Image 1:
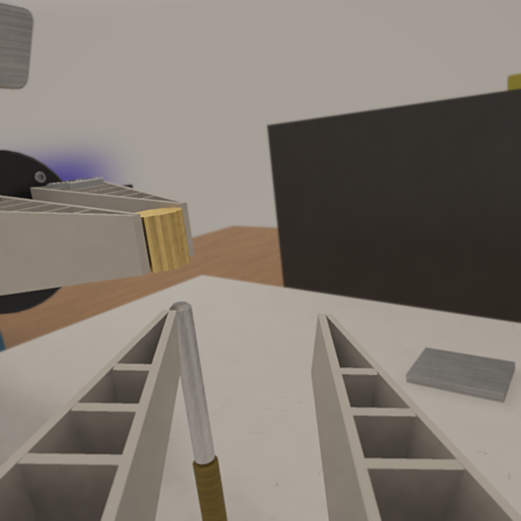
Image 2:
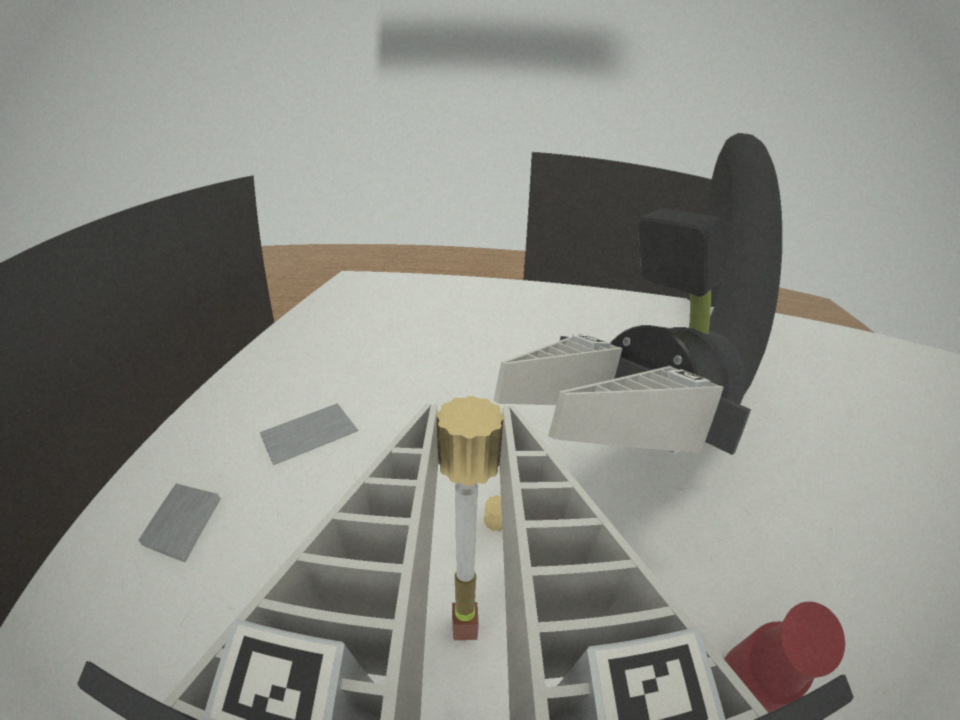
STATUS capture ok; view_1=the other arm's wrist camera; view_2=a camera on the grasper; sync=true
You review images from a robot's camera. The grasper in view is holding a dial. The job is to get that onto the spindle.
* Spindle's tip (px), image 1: (179, 303)
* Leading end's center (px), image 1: (163, 264)
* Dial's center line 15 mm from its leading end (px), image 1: (155, 218)
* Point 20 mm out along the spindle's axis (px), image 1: (169, 243)
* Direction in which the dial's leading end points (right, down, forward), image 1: [0.11, 0.96, 0.25]
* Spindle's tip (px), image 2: (466, 483)
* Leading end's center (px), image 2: (469, 462)
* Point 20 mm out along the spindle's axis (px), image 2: (467, 435)
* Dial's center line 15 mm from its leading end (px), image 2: (470, 421)
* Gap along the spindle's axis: 13.0 mm
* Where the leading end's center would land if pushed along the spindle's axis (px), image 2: (468, 493)
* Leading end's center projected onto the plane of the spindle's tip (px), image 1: (169, 303)

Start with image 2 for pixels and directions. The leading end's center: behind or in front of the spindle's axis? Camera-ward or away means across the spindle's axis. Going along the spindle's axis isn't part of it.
In front

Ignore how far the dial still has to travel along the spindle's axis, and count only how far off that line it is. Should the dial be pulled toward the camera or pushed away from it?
pushed

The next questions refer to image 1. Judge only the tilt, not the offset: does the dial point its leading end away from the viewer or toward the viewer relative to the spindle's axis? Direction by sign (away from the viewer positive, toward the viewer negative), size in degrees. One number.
0

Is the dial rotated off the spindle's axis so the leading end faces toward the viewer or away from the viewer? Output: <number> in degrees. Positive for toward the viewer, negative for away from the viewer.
0
